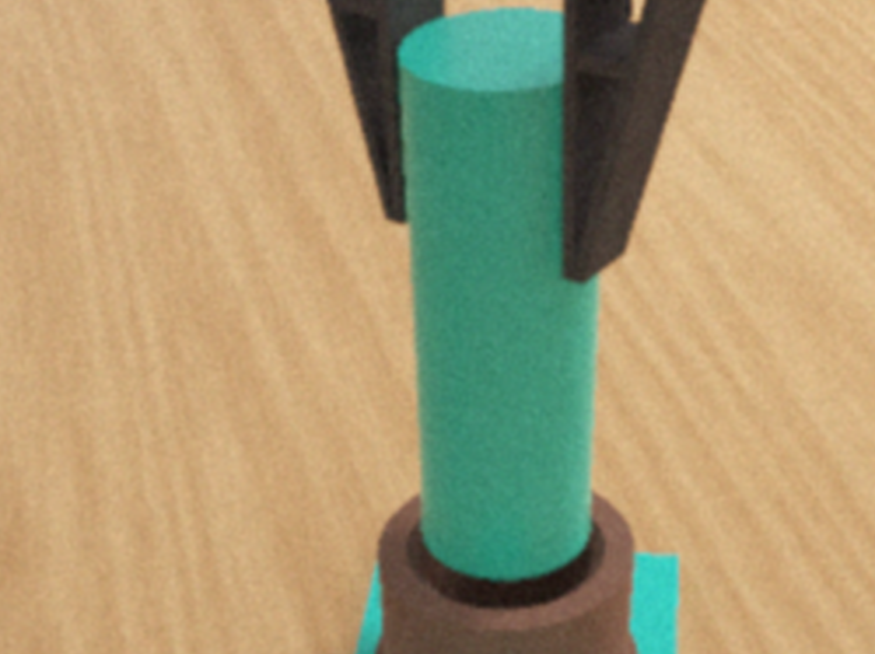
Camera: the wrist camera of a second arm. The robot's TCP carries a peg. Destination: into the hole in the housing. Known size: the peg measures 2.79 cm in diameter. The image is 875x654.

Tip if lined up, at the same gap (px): [505, 528]
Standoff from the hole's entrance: 4 mm
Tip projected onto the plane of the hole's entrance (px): [505, 543]
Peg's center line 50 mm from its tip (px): [505, 247]
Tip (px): [505, 526]
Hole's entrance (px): [505, 546]
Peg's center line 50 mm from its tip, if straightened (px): [505, 246]
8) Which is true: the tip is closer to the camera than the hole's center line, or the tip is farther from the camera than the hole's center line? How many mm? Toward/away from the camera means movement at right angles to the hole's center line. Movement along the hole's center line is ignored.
Farther, 1 mm
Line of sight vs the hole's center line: 52.5 deg
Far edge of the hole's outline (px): [505, 494]
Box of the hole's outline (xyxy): [417, 494, 593, 602]
